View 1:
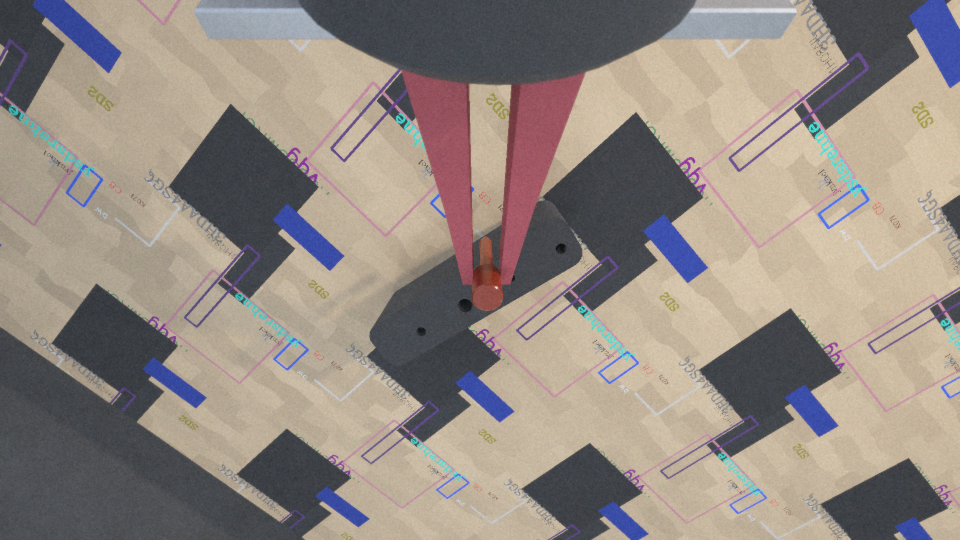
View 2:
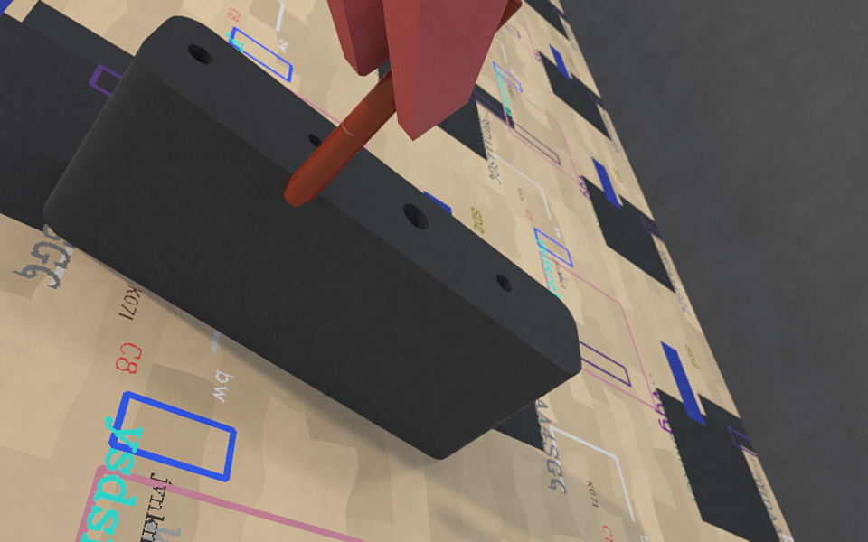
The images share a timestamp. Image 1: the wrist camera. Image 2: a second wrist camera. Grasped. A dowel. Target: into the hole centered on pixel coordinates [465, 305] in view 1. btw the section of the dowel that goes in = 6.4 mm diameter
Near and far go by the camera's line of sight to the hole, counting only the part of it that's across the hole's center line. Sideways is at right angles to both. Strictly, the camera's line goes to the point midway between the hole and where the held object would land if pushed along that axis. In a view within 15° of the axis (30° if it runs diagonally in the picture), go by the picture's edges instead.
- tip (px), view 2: [291, 200]
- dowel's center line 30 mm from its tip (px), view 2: [386, 98]

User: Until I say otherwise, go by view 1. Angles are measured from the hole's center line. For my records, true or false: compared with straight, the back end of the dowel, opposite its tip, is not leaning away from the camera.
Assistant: False

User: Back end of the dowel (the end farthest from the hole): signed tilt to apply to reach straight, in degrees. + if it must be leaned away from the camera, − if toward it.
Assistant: -8°
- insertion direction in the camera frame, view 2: [-0.65, 0.56, 0.51]
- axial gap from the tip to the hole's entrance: 0.4 mm
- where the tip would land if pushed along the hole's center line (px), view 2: [290, 201]
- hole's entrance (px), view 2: [416, 216]

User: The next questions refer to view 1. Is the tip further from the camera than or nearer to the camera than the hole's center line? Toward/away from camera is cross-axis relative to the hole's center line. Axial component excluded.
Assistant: nearer

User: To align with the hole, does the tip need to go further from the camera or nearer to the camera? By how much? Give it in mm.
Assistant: further, 40.7 mm

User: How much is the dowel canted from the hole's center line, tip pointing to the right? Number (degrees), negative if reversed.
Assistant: -4

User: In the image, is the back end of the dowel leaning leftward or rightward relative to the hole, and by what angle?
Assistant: Rightward, 4°
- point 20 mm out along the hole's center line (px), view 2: [468, 166]
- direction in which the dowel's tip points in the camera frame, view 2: [-0.69, 0.62, 0.38]
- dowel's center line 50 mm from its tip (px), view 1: [486, 286]
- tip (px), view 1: [485, 239]
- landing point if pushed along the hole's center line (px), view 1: [485, 239]
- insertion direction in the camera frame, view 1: [0.04, -0.33, 0.94]
